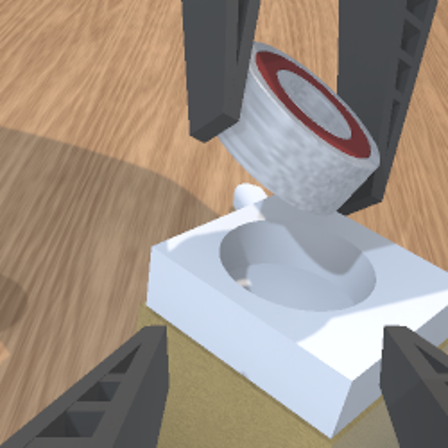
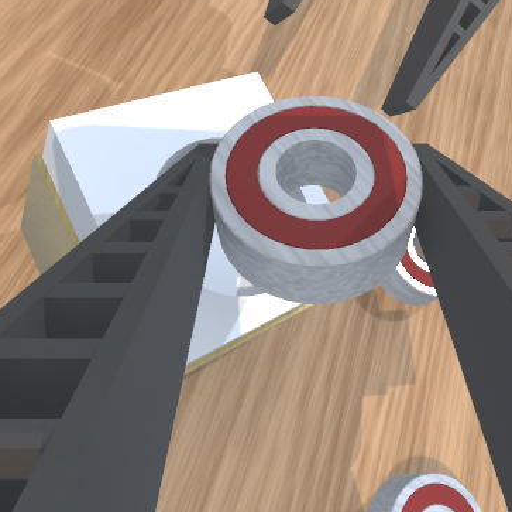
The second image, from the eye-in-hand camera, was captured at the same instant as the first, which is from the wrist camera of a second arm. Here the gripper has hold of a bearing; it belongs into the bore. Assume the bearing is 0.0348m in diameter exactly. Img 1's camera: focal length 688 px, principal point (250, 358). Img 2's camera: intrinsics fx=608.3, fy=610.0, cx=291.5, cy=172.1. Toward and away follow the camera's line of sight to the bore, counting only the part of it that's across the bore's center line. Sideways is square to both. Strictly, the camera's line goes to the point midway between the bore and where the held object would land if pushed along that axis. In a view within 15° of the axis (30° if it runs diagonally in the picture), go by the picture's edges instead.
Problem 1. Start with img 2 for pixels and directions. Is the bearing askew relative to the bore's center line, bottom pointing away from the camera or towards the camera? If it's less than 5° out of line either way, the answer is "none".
away
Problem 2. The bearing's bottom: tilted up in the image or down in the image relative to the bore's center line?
down
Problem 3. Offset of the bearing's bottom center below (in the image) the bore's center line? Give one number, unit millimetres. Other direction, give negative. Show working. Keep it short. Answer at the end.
Bottom at (313, 214), bore at (234, 212)
Gap along the axis ≈ 21.9 mm
Pushed straight in, it lands at (266, 253)
Its miss has a component of 51.2 px down in the image
Scale that way ≈ 4.79 px/mm
Offset = 51.2 / 4.79 = 10.7 mm
=> 10.7
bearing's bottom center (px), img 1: (275, 152)
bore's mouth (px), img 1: (298, 261)
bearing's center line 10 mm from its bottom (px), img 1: (306, 115)
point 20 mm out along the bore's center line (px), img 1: (319, 180)
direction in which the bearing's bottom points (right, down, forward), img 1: [-0.60, 0.58, 0.55]
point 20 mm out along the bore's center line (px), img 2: (272, 172)
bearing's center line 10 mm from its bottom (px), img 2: (315, 181)
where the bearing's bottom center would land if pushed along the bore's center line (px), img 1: (256, 243)
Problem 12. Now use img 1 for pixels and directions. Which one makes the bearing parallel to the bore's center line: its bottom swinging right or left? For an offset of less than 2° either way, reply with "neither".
right
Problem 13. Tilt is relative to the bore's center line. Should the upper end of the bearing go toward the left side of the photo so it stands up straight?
Yes
